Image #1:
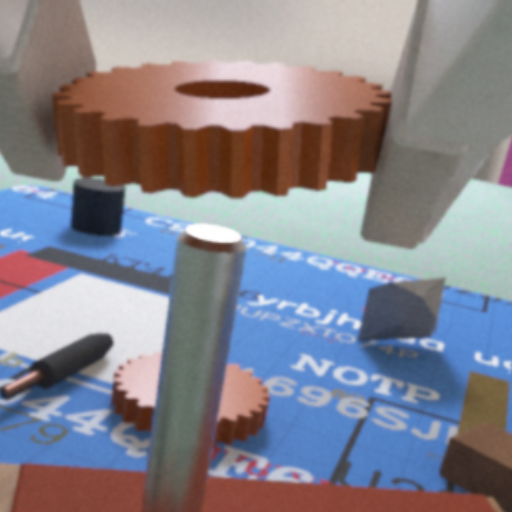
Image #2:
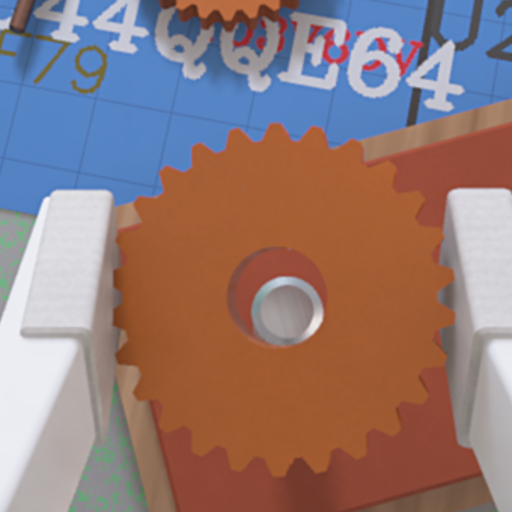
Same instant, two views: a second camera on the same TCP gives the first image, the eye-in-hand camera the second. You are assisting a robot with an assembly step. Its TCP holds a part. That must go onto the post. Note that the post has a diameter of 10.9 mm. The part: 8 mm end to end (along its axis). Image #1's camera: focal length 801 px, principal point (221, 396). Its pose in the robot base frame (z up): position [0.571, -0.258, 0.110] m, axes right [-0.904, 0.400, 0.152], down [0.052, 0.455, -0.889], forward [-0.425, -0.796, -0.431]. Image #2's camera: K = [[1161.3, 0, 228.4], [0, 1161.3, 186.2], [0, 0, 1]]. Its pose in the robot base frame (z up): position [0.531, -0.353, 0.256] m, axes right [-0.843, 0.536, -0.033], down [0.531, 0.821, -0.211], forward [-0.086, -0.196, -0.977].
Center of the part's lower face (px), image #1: (221, 147)
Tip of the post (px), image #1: (213, 233)
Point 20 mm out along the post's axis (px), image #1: (234, 95)
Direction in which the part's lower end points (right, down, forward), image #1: [-0.01, 0.85, 0.53]
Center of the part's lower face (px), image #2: (283, 296)
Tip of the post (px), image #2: (287, 311)
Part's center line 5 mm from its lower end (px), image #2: (279, 297)
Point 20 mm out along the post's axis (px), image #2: (289, 295)
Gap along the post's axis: 12.6 mm
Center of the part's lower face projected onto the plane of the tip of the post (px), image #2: (282, 306)
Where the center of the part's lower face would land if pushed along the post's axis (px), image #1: (209, 231)

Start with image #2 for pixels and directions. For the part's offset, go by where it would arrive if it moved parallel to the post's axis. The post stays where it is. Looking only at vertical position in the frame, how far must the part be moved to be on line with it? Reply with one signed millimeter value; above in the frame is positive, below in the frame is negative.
-0.7 mm

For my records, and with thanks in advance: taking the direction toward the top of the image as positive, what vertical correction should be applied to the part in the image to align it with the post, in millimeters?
-0.7 mm

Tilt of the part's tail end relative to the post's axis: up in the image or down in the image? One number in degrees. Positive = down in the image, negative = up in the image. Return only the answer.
7

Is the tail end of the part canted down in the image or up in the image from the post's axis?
Down

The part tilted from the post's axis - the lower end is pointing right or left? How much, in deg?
Right, 7°

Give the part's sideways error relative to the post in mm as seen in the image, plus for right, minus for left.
-0.8 mm

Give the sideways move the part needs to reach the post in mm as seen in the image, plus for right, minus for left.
+0.8 mm

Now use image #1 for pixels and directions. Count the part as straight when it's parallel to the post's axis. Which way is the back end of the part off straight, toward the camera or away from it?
Toward the camera, by 6°.

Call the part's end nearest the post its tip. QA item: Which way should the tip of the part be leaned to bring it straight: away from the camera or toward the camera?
The tip should be leaned 6° toward the camera.

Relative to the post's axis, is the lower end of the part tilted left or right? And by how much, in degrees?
Right, 8°

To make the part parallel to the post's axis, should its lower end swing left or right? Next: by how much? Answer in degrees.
Left, 8°
